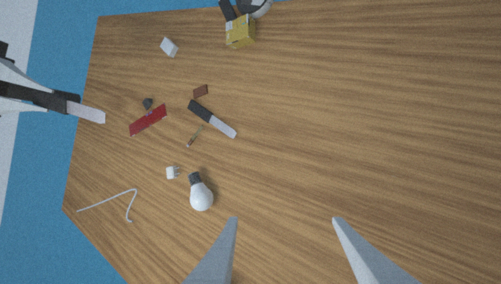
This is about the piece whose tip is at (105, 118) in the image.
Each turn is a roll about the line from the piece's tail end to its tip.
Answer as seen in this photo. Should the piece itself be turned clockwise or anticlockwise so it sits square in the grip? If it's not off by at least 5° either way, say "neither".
Clockwise

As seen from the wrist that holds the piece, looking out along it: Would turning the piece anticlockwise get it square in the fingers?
Yes

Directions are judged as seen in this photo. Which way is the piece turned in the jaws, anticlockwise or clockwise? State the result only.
Anticlockwise

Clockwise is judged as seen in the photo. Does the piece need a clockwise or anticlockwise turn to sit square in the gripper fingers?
Clockwise
